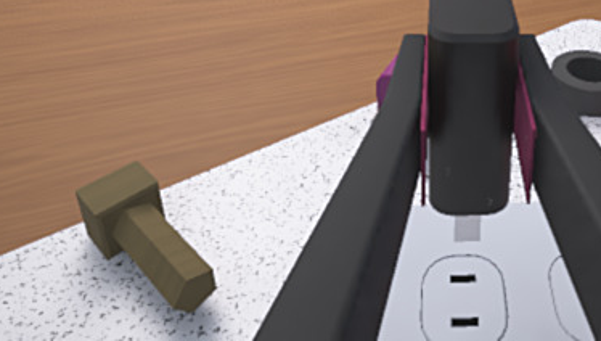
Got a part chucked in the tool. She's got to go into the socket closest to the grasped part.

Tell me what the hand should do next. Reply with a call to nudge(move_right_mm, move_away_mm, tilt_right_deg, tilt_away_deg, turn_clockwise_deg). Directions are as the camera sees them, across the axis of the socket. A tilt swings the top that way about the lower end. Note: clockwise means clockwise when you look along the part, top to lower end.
nudge(0.0, -0.4, 0, 0, 0)
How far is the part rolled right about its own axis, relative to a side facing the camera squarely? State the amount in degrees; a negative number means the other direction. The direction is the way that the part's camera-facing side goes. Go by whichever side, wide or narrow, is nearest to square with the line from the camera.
3
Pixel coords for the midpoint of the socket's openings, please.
(463, 299)
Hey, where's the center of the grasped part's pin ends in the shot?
(465, 219)
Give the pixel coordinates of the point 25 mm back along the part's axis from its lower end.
(468, 138)
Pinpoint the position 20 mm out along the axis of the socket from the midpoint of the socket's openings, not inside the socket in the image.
(465, 243)
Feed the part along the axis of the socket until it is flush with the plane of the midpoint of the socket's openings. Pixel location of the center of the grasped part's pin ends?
(463, 298)
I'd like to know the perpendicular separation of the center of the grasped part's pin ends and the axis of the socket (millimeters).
0.4 mm
